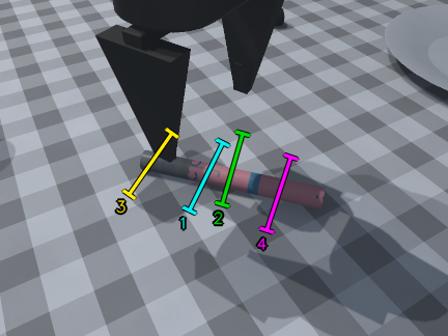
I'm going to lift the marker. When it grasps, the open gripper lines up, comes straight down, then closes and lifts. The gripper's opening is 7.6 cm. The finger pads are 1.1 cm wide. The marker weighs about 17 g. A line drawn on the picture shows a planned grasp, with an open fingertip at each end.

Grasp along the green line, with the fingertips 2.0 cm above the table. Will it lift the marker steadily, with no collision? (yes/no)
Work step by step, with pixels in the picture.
Open fingertips: [222, 204] and [242, 133]
Way in: clear.
Between the pads: nothing. They close 0.4 cm short of it.
Answer: no
